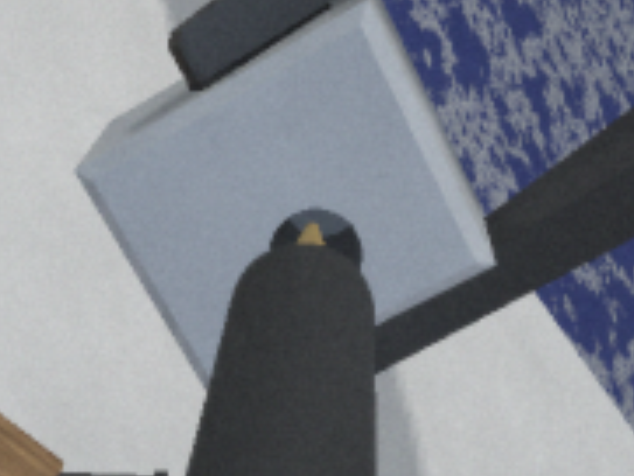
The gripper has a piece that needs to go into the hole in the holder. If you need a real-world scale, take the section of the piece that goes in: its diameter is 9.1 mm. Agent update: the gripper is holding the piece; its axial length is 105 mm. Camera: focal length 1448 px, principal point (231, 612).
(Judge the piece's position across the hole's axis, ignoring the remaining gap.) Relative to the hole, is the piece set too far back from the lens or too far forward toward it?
Too far forward toward the lens, 6.2 mm.
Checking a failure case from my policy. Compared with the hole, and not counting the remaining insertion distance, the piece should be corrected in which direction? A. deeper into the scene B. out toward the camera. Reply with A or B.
A
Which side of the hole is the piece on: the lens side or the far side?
the lens side
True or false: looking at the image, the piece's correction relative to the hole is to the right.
True
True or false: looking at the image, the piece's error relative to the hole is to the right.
False
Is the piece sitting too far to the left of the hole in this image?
Yes
